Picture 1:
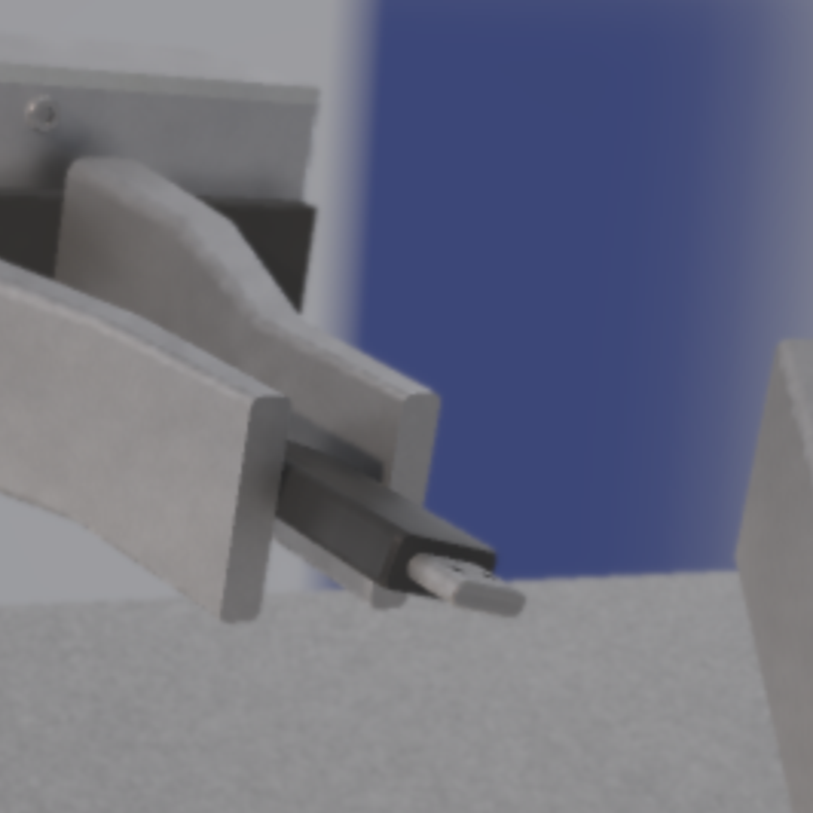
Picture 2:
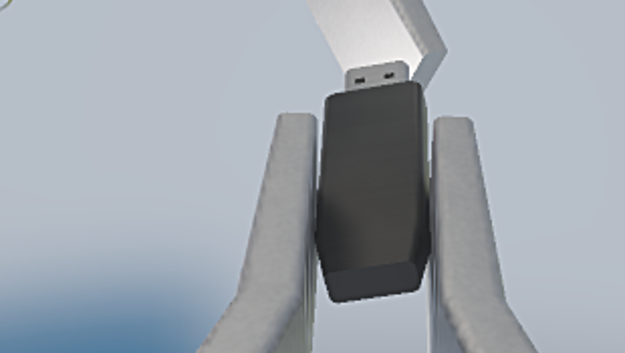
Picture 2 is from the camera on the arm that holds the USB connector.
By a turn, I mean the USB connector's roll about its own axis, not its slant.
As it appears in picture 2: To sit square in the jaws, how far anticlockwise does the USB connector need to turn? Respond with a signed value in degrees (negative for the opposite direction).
-13.4
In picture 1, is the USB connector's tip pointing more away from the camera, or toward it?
Toward
